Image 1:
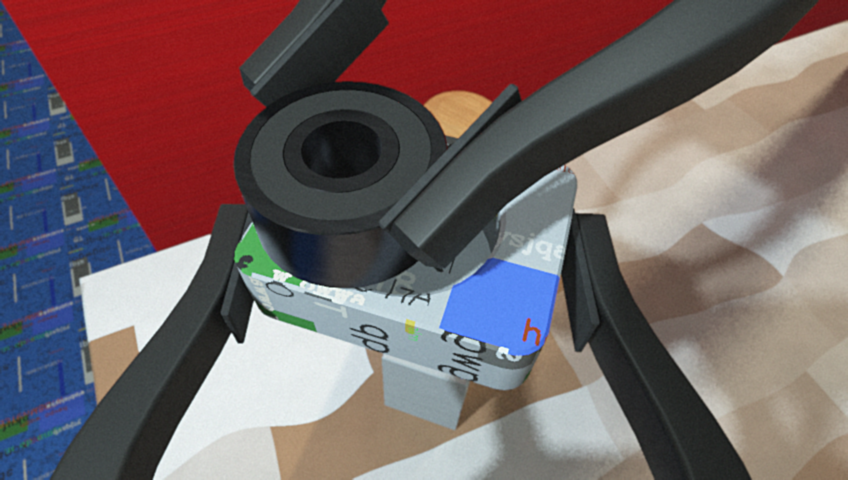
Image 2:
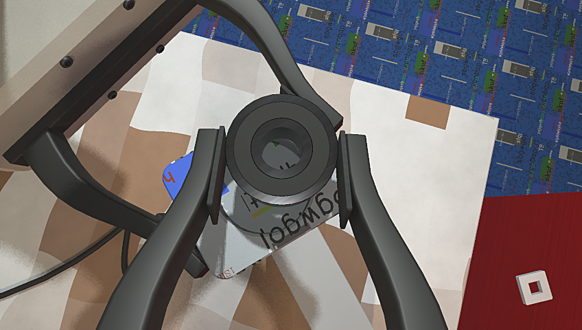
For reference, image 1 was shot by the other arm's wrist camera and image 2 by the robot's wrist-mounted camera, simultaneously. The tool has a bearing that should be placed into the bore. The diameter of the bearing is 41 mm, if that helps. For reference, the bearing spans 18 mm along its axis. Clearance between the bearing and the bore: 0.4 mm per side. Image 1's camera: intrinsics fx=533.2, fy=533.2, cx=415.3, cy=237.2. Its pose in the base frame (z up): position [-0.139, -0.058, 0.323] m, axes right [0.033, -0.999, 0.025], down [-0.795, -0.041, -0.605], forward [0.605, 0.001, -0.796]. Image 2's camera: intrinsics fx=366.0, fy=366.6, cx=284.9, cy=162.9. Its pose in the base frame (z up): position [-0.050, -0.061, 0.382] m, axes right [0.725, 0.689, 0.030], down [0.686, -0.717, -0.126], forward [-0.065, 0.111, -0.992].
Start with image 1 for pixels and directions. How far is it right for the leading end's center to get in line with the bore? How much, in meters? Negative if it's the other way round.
0.0127

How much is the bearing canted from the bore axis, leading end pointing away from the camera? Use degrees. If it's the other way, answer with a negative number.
-0.2

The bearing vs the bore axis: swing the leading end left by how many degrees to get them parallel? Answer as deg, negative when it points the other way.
-0.1
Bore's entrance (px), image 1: [408, 211]
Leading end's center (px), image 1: [350, 207]
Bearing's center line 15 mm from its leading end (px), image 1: [343, 160]
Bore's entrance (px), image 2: [262, 182]
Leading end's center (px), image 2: [281, 156]
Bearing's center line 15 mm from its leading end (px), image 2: [281, 149]
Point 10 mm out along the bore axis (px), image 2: [261, 179]
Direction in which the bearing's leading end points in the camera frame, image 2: [-0.02, 0.16, 0.99]
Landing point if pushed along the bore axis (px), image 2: [281, 157]
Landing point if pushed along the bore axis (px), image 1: [351, 214]

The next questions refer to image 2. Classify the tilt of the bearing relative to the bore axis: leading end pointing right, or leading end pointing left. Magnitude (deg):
Left, 0.1°
